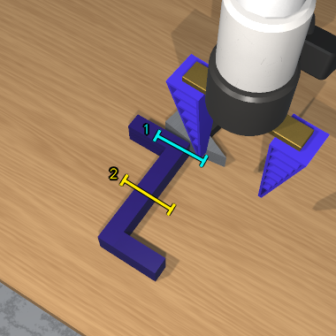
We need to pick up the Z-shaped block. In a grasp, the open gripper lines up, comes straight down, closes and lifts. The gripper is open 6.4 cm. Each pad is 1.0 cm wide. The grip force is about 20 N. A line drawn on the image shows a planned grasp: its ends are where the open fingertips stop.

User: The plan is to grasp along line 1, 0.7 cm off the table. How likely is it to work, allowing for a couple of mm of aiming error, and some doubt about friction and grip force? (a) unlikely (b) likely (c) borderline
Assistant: a
